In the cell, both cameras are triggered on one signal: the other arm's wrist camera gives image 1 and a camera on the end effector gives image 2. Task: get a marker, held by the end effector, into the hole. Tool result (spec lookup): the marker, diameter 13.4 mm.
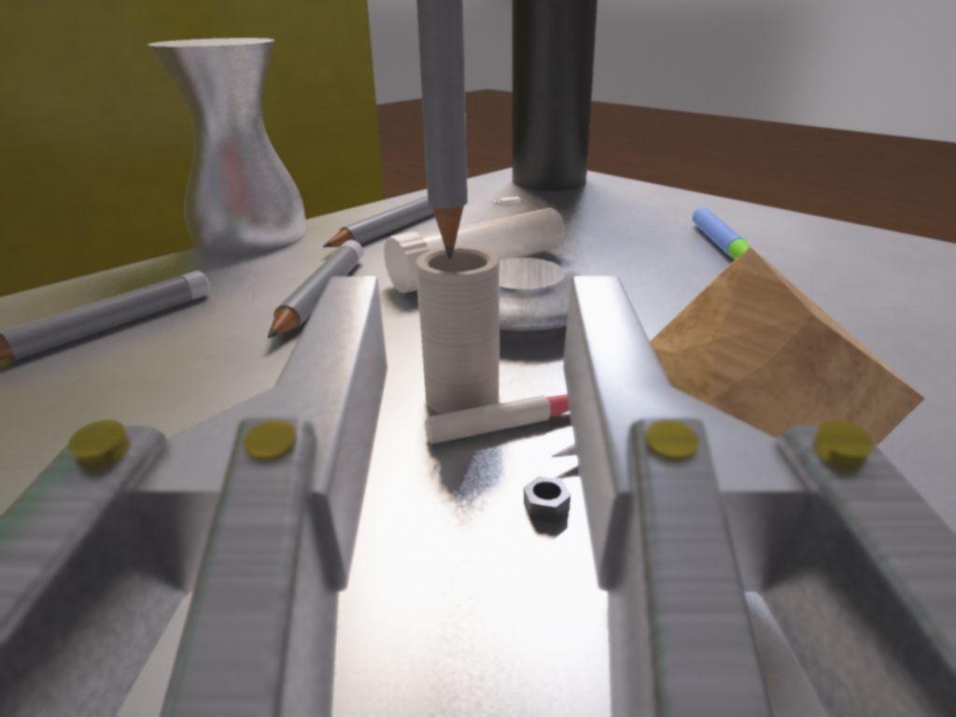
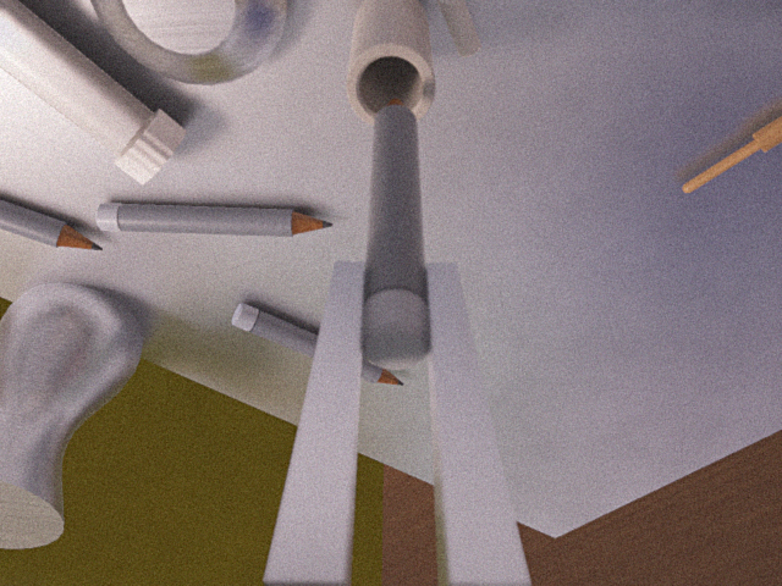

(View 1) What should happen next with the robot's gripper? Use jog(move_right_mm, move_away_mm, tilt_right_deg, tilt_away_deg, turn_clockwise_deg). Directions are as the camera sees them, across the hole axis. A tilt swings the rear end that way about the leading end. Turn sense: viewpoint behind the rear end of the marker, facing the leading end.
jog(2.6, 1.1, 0, 0, 0)
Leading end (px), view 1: (450, 258)
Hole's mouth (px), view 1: (457, 259)
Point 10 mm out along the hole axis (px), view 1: (456, 232)
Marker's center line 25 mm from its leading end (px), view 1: (447, 186)
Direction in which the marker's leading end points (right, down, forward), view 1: [0.01, 0.87, 0.49]
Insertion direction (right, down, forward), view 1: [0.01, 0.87, 0.49]
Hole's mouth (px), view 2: (390, 89)
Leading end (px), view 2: (395, 97)
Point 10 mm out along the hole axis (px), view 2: (390, 102)
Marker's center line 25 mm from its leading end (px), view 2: (395, 134)
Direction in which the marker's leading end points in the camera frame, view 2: [0.01, -0.67, 0.74]
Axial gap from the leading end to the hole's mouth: 1 mm
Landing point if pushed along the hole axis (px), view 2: (395, 96)
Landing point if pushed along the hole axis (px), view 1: (450, 261)
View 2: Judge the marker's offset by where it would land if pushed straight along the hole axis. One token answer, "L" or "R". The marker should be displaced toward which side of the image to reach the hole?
L
